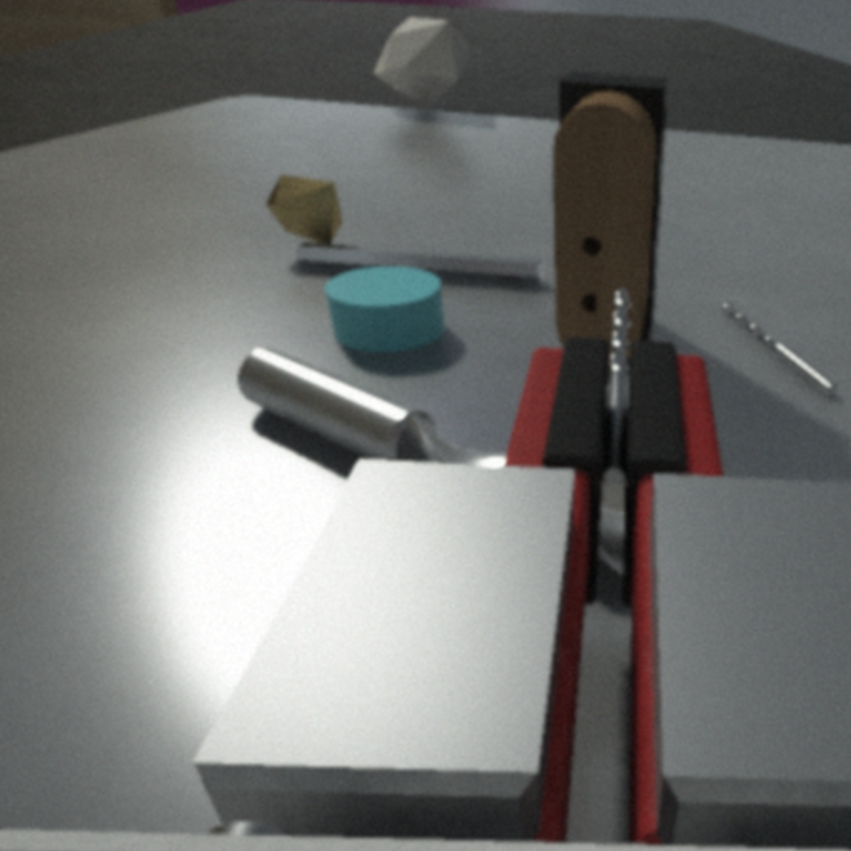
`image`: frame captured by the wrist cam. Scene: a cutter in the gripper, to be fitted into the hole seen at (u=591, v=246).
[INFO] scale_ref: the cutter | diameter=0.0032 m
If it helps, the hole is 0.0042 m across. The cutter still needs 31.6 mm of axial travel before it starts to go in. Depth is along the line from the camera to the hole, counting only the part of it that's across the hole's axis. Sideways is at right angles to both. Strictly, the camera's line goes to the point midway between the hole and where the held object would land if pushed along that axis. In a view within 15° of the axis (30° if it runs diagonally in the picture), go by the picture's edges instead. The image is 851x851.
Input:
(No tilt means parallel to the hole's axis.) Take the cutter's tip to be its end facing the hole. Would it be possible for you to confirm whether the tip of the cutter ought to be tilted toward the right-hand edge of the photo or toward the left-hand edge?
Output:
It ought to be tilted toward the right-hand edge.
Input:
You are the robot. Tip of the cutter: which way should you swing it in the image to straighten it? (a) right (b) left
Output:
a
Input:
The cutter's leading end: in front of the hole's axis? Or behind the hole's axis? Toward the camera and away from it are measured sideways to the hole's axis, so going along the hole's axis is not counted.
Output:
in front
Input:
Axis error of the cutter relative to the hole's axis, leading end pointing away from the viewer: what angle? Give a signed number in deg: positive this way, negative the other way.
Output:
-2.2
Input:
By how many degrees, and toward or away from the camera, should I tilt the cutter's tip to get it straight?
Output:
2.2 degrees, away from the camera.
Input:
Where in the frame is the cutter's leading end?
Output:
(623, 295)
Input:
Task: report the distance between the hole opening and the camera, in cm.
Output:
17.8 cm
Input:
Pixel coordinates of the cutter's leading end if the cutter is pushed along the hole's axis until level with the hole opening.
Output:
(637, 243)
